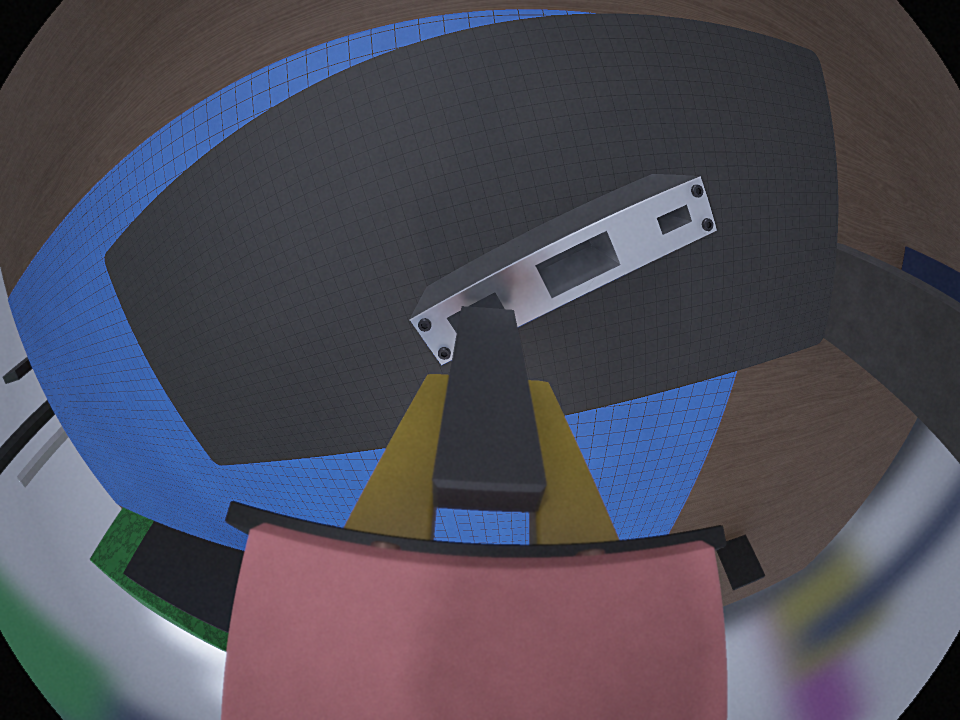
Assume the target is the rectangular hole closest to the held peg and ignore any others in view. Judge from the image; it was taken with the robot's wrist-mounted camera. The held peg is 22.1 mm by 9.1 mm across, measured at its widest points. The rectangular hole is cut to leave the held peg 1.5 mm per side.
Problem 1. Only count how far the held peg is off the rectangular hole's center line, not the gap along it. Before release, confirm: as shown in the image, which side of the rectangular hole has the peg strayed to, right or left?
Right
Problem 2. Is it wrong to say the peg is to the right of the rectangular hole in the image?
No
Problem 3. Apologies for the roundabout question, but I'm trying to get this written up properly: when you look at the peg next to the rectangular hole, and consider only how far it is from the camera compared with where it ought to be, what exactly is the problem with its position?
It's too close to the camera
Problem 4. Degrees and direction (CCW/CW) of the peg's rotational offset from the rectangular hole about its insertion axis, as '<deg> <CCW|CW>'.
33.6 CW
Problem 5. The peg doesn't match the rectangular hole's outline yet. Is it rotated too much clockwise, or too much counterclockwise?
It's rotated too much clockwise.
